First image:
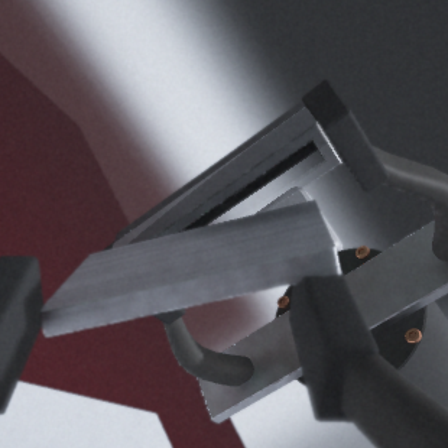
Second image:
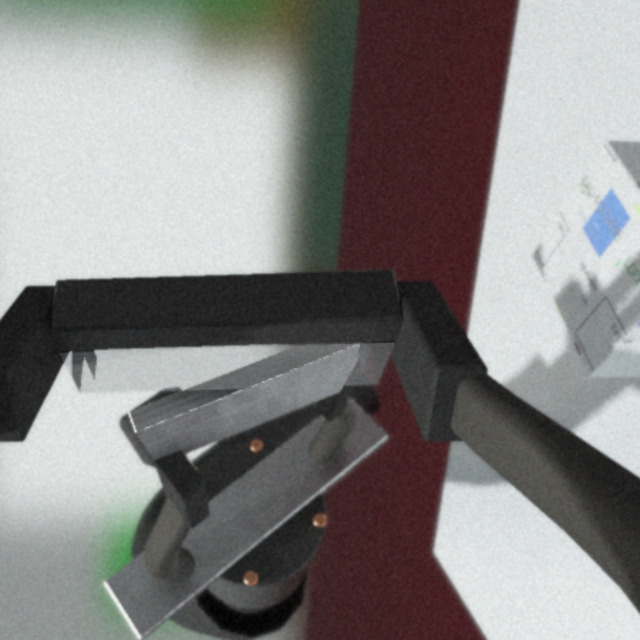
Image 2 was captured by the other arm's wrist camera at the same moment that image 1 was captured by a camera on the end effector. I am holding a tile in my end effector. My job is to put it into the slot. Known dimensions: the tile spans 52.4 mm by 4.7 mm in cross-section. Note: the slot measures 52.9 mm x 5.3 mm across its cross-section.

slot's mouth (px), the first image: (217, 219)
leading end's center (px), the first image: (200, 237)
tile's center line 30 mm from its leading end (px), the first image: (186, 278)
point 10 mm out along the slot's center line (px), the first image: (218, 236)
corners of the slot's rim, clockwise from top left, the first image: (121, 272), (312, 140), (325, 160), (134, 287)
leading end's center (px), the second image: (251, 374)
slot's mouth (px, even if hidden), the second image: (227, 366)
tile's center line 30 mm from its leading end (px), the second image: (247, 411)
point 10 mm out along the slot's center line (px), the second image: (228, 388)
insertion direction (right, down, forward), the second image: [-0.02, -0.51, -0.86]
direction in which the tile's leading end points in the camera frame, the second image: [-0.01, -0.36, -0.93]
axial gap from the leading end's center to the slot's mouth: 4 mm
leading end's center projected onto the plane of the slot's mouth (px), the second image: (251, 365)
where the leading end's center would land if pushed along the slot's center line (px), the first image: (200, 230)

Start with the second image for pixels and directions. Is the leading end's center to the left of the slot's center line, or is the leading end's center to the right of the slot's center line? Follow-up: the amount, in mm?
right, 5 mm

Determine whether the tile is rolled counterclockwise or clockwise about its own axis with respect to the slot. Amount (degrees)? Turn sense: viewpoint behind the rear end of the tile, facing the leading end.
clockwise, 21°

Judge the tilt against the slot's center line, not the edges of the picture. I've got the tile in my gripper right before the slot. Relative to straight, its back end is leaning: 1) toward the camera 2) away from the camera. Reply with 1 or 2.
2

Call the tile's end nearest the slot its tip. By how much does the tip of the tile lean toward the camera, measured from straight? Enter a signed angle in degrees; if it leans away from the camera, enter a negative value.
10°

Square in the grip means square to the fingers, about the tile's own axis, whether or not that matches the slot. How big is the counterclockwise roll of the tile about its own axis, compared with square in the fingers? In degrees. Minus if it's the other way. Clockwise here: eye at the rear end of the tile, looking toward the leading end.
15
